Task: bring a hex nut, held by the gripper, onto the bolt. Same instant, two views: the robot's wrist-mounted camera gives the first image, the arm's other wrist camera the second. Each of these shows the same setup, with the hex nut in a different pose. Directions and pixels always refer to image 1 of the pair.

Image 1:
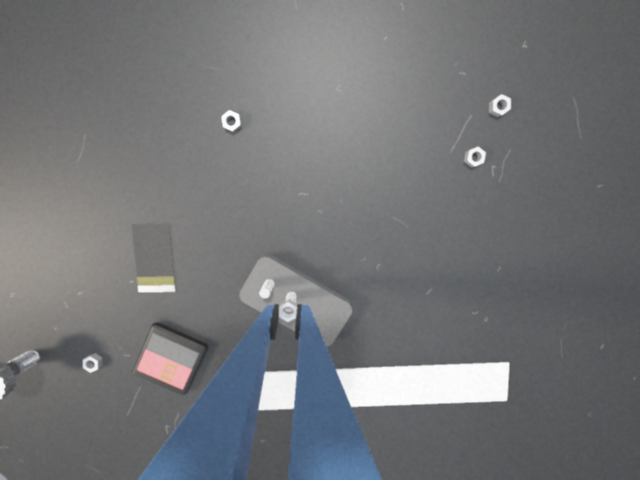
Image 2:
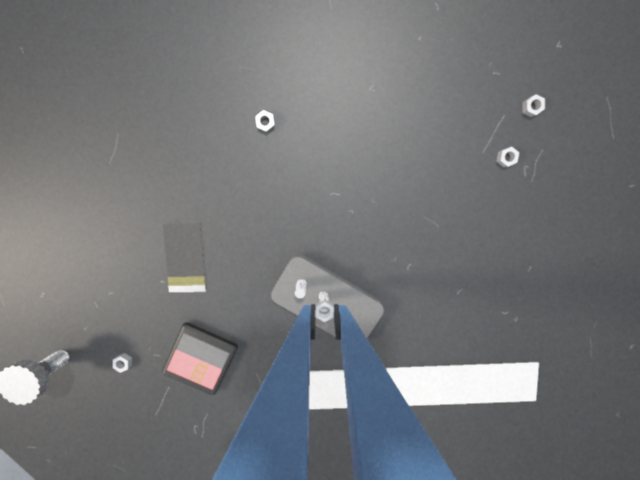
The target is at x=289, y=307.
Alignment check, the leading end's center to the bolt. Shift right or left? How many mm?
0.0 mm
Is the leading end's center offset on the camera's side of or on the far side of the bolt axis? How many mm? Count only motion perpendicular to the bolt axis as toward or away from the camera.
0.0 mm
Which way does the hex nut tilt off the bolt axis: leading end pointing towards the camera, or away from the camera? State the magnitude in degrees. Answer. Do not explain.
0°

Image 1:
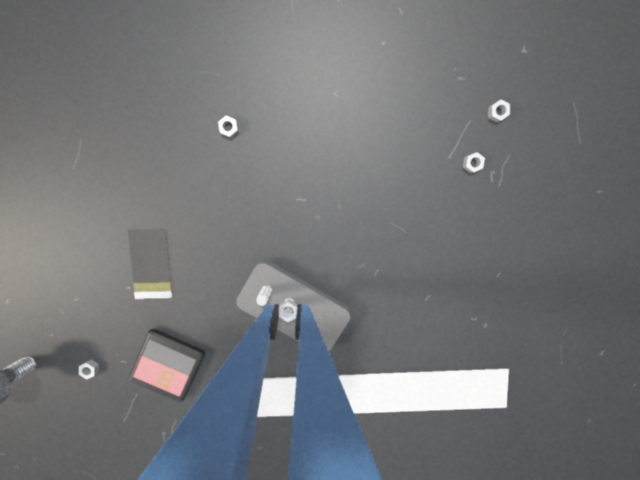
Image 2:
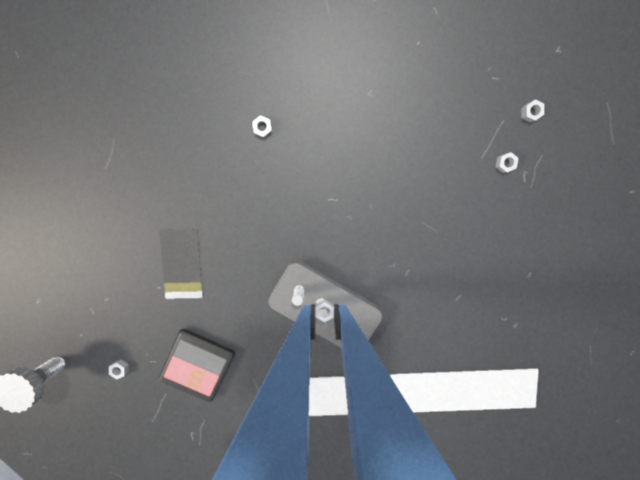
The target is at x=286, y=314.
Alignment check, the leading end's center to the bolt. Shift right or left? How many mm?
left, 0.7 mm
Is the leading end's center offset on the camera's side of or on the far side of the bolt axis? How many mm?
camera's side, 3.7 mm
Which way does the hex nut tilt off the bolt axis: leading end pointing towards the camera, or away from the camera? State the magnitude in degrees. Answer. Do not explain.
0°

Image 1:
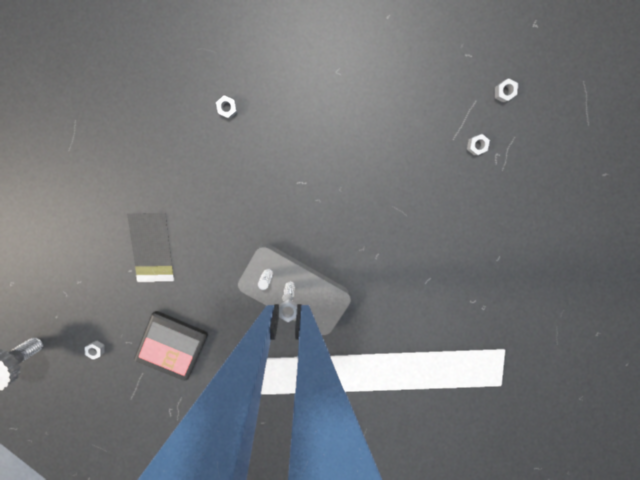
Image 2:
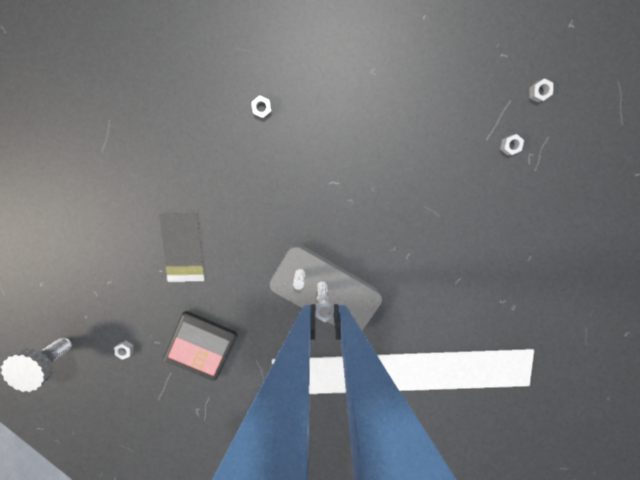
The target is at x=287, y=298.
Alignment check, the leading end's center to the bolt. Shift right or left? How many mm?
left, 1.8 mm
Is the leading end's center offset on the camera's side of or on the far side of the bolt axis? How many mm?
far side, 4.4 mm

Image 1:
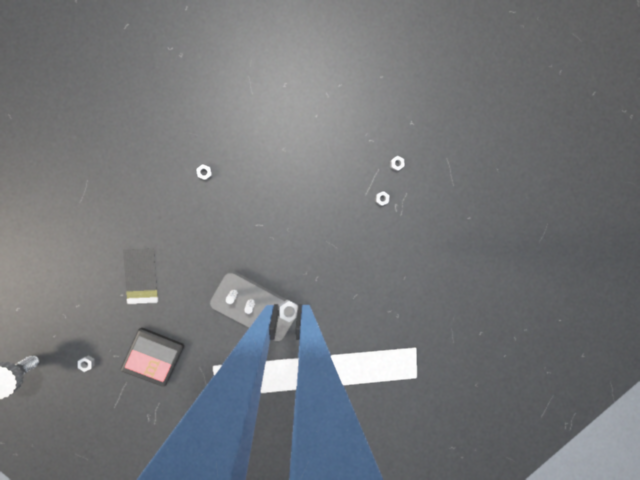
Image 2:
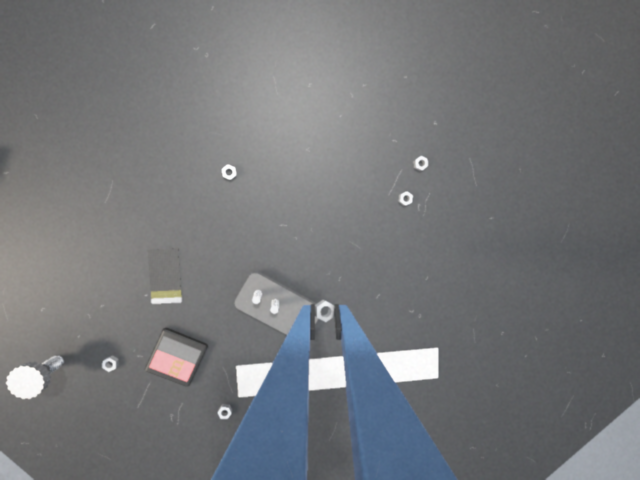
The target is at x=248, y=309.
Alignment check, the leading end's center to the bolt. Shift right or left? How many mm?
left, 24.0 mm
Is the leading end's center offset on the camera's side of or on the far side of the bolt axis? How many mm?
camera's side, 24.9 mm

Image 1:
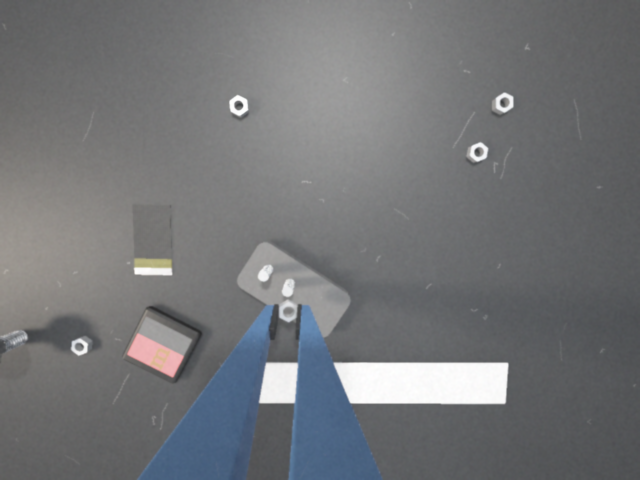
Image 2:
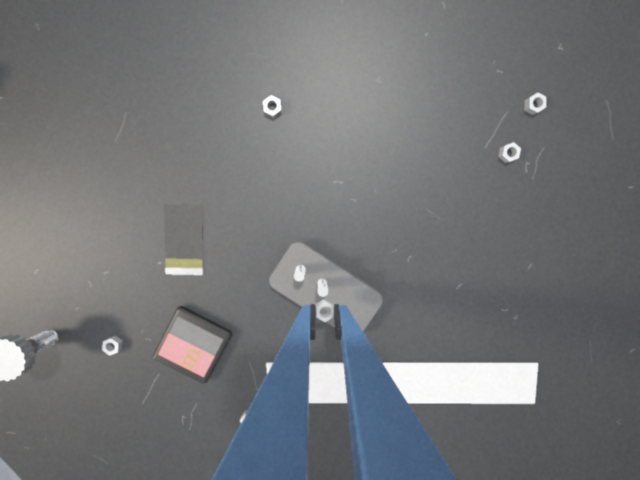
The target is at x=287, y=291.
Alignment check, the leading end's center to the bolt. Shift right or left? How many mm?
left, 3.0 mm
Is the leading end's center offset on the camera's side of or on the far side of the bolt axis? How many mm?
far side, 9.1 mm
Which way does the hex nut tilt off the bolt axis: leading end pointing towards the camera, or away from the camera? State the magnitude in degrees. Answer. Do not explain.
away, 3°
